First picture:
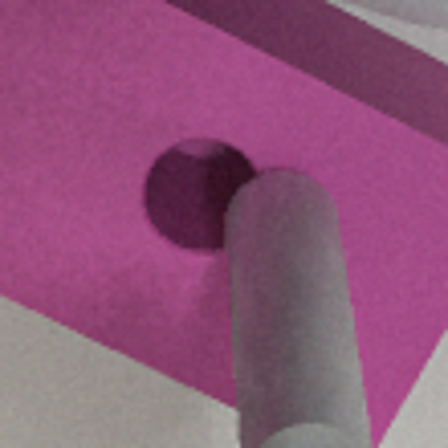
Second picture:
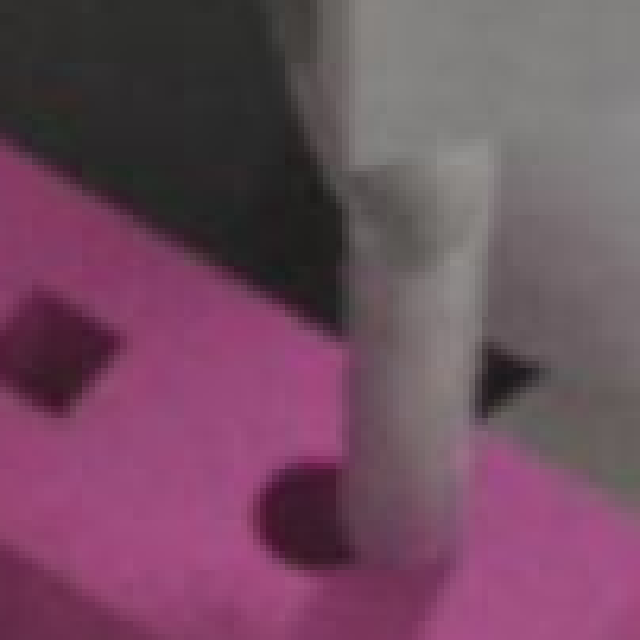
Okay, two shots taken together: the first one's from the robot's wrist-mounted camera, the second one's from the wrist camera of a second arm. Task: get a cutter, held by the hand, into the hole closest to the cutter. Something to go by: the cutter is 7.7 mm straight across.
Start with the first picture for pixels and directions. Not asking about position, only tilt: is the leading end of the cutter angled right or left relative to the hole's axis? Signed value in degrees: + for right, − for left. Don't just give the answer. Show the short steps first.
Leading end at [281, 218]
30 mm back along its center line: [303, 425]
If it were straight, that would be at [287, 386]
The difference has a component of 16.8 px right
At about 17.0 px/mm, that's 16.8 / 17.0 = 1.0 mm
Its tail end leans asin(1.0 / 30) = 2° that way, so its leading end points left
Answer: -2
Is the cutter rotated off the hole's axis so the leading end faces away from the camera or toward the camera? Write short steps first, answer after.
If it were straight, the cutter would be seen about 19° from end-on
It's seen about 24° from end-on
Its tail end leans 24 - 19 = 5° away from the camera, so its leading end points toward the camera
Answer: Toward
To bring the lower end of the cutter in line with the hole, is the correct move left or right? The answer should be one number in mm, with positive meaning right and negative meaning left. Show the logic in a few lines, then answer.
Leading end at [281, 218], hole at [202, 196]
Gap along the axis ≈ 1.9 mm
Pushed straight in, it lands at [281, 209]
Its miss has a component of 78.6 px right
Scale that way ≈ 14.66 px/mm
Offset = 78.6 / 14.66 = 5.4 mm
Answer: -5.4
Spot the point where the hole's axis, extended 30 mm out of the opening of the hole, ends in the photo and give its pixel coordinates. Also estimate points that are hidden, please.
[195, 360]
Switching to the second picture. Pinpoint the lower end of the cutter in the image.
[401, 519]
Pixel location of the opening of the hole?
[317, 514]
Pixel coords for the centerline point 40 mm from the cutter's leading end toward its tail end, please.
[421, 186]
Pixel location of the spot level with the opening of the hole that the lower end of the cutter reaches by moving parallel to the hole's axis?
[401, 535]
